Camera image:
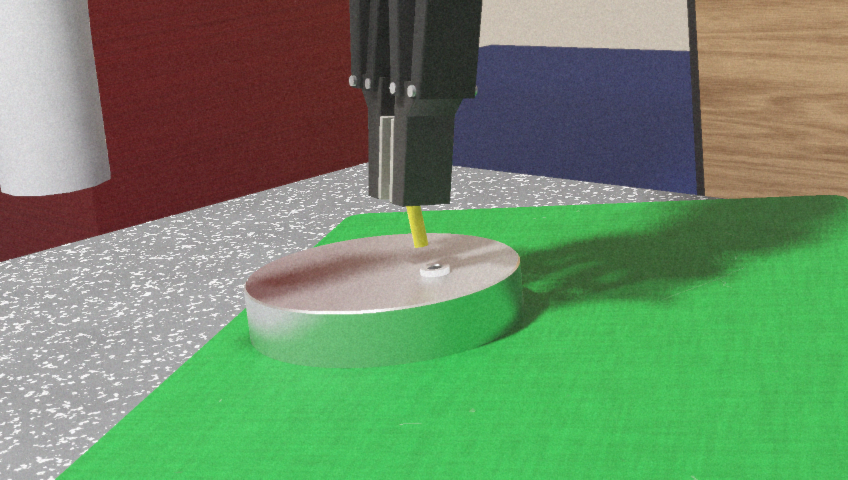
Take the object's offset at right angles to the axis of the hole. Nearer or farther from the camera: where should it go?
nearer
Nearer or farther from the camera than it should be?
farther
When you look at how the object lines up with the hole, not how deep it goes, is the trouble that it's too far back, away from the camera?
Yes
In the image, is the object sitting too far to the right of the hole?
No
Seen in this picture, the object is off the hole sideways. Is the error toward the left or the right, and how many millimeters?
Toward the left, 4.6 mm
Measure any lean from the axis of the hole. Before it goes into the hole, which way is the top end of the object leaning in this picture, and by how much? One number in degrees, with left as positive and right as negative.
5.9°
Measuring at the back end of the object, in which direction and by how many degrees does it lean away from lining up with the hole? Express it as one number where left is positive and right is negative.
+5.9°
